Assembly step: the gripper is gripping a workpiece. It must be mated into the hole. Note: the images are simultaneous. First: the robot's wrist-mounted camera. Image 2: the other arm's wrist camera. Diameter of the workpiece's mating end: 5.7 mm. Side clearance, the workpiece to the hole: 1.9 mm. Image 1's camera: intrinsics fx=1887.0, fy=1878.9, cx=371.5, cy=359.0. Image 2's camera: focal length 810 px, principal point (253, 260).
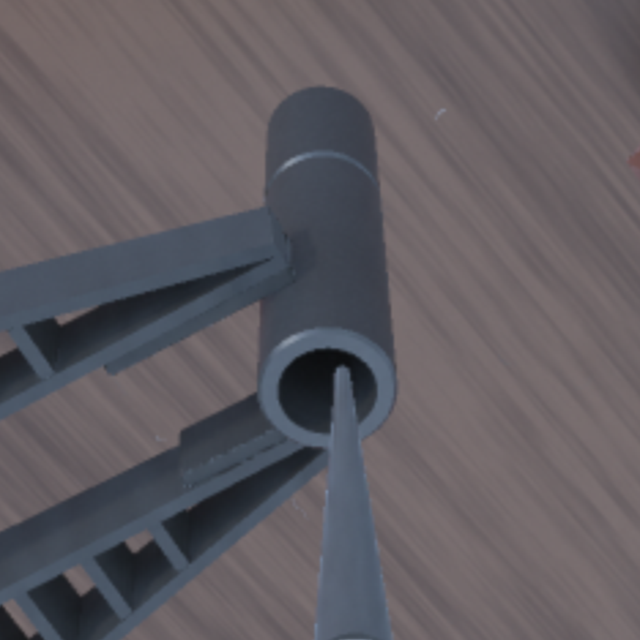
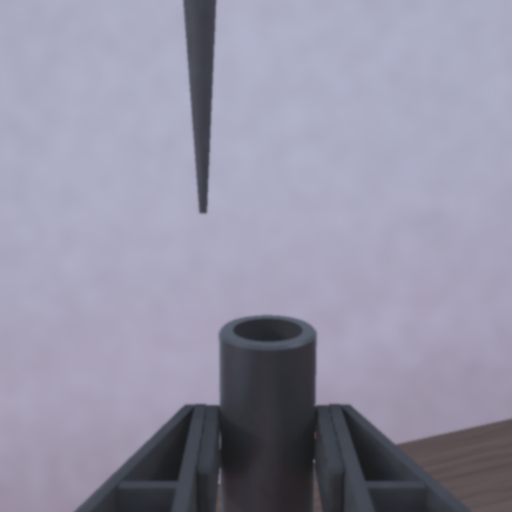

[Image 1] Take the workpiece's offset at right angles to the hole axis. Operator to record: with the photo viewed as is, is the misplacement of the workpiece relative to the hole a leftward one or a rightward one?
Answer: Rightward
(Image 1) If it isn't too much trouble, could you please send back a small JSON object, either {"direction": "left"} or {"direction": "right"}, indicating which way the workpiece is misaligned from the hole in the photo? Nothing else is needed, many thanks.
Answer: {"direction": "right"}
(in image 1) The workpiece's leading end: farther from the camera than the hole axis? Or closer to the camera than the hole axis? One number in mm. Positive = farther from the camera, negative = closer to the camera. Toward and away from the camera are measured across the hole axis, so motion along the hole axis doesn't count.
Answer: -10.7
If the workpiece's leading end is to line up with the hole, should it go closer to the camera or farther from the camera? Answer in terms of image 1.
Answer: Farther
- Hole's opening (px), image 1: (327, 391)
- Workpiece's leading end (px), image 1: (342, 372)
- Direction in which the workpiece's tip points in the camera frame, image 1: [-0.03, -0.49, 0.87]
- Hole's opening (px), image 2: (267, 329)
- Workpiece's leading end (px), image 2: (203, 212)
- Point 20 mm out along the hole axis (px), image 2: (268, 184)
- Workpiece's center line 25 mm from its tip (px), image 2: (200, 25)
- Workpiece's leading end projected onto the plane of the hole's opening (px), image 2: (204, 315)
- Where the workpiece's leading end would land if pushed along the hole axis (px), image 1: (339, 291)
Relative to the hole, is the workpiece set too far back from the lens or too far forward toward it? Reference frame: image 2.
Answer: Too far back from the lens, 6.2 mm.
